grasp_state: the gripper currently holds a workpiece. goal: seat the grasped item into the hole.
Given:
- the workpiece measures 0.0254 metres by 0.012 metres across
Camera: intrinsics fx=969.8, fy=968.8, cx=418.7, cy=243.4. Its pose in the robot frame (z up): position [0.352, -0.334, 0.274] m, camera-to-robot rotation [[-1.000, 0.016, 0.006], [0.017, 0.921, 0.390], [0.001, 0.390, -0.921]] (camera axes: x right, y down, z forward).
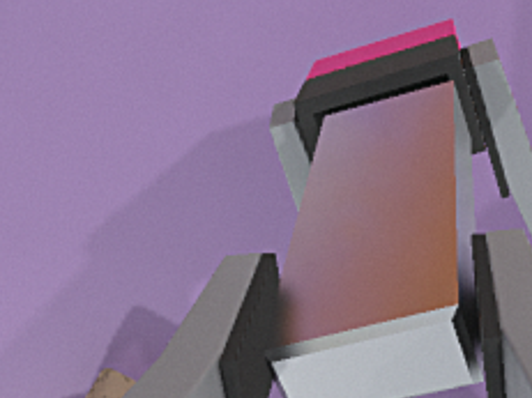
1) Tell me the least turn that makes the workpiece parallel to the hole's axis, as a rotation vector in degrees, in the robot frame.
[8, -1, 0]
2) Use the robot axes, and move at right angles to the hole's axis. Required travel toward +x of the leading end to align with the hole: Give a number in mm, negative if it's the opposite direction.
1.7
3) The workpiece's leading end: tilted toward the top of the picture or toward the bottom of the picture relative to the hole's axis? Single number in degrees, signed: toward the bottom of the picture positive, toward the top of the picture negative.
-8
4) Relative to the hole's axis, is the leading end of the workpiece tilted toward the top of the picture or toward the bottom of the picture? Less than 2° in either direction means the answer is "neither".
up
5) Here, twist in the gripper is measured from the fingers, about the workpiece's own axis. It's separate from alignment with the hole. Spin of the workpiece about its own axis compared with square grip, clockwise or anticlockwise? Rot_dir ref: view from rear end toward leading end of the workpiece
anticlockwise
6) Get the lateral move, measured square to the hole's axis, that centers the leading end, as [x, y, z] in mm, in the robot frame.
[1.7, 2.0, 0.0]
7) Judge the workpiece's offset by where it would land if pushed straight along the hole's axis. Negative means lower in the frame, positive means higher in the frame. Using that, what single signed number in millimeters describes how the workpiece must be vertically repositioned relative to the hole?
-2.1 mm
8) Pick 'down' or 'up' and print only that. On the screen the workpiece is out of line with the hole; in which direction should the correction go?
down
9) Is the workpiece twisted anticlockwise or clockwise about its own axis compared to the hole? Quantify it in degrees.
0°
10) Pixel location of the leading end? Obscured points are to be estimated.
(398, 124)
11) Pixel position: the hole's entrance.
(390, 127)
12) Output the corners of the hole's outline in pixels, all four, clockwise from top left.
(312, 113), (447, 73), (467, 141), (336, 180)
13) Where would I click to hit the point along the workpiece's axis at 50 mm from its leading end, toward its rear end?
(384, 259)
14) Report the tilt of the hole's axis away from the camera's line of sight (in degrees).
15°
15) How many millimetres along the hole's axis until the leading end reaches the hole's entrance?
5.4 mm
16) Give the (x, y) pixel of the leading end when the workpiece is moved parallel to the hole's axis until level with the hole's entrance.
(398, 117)
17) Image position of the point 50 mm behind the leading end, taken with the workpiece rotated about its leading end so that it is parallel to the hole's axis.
(389, 214)
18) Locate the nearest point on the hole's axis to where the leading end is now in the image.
(389, 135)
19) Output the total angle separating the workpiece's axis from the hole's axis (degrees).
8°
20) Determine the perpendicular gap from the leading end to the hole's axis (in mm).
2.7 mm
